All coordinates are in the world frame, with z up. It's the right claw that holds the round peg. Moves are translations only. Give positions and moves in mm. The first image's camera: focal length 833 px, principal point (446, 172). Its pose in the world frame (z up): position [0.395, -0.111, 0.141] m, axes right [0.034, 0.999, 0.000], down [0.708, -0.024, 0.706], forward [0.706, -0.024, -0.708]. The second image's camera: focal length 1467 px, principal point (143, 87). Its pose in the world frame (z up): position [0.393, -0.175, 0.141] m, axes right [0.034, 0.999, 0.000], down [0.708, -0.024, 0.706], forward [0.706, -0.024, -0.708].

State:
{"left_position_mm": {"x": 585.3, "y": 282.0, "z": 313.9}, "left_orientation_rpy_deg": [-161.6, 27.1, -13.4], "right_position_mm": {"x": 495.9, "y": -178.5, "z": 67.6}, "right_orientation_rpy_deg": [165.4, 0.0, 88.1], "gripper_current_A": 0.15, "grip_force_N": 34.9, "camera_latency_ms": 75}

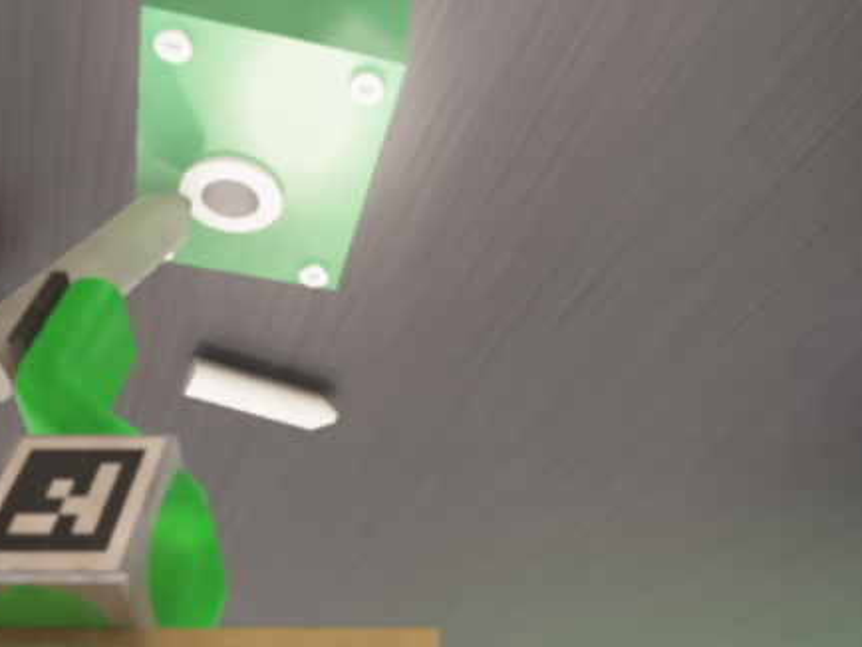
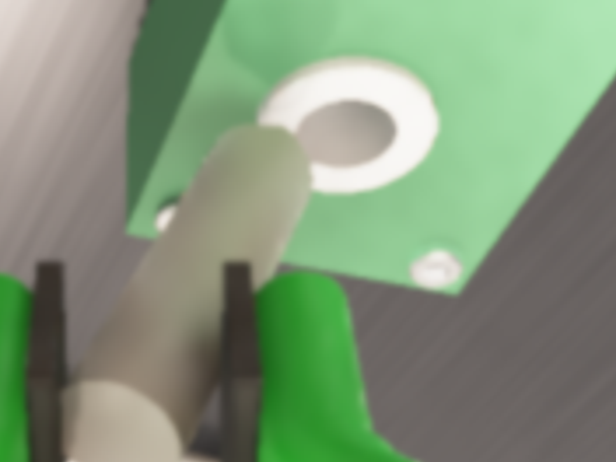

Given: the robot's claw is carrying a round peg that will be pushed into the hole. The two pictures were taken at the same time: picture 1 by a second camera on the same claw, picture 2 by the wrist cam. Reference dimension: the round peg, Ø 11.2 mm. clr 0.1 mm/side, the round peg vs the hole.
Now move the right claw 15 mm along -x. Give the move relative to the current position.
{"x": -15.0, "y": 0.0, "z": 0.0}
